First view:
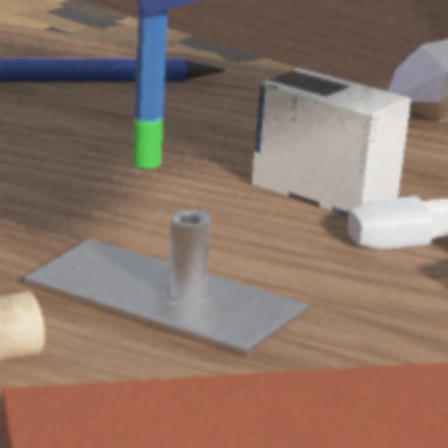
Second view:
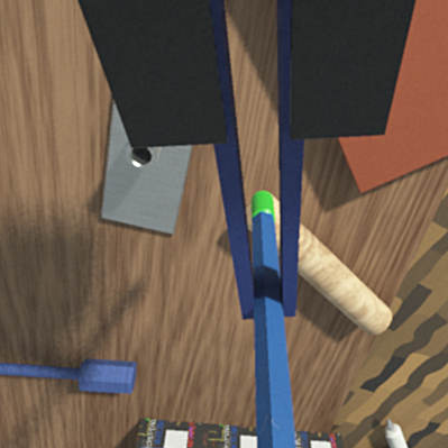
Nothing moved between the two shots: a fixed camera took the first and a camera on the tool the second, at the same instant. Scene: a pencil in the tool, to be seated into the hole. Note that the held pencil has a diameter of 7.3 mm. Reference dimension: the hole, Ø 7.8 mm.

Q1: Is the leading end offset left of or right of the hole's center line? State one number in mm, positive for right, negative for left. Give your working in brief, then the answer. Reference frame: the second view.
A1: Leading end at (262, 199), hole at (141, 155)
Gap along the axis ≈ 33.9 mm
Pushed straight in, it lands at (259, 157)
Its miss has a component of 116.8 px right
Scale that way ≈ 2.69 px/mm
Offset = 116.8 / 2.69 = 43.4 mm
Answer: +43.4

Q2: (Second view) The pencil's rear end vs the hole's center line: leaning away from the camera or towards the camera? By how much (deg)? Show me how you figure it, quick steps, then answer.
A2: Leading end at (262, 199)
50 mm back along its center line: (268, 300)
If it were straight, that would be at (268, 300)
The difference has a component of 0.0 px towards the camera
At about 3.27 px/mm, that's 0.0 / 3.27 = 0.0 mm
Its rear end leans asin(0.0 / 50) = 0° that way
Answer: 0 deg
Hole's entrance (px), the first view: (191, 217)
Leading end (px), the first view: (146, 165)
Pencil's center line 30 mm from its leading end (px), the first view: (150, 55)
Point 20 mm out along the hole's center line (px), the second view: (130, 179)
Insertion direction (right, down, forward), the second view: [-0.05, -0.60, 0.80]
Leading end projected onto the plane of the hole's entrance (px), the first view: (141, 280)

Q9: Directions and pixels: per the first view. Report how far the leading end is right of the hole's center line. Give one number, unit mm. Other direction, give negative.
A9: -13.2

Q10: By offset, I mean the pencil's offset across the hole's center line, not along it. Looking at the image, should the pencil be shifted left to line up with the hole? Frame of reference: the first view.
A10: No
